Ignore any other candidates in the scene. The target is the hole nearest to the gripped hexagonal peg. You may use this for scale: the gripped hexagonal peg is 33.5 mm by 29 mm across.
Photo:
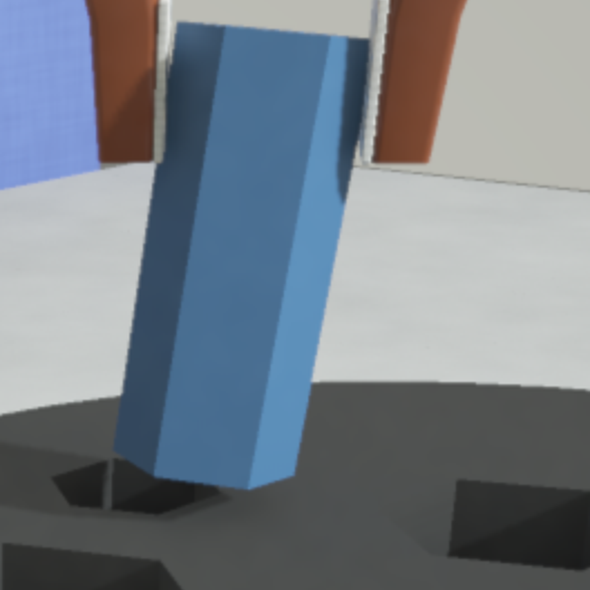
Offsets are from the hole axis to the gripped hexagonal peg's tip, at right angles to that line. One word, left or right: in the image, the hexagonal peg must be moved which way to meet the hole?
left
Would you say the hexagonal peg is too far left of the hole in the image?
No
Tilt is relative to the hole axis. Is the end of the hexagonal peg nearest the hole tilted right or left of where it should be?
left
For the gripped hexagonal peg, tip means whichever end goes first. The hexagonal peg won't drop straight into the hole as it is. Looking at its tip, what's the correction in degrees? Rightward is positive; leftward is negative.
+7°
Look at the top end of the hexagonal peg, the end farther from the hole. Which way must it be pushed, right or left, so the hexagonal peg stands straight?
Left
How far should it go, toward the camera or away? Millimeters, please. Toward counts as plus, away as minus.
-10.1 mm
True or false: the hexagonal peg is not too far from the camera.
True
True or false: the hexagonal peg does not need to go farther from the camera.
False
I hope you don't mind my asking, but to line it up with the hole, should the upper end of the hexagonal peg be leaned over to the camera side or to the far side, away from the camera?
Camera side
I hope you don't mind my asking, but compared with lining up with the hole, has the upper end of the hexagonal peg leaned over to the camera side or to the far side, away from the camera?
Far side
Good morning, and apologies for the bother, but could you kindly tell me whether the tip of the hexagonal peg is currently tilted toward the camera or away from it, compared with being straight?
Toward
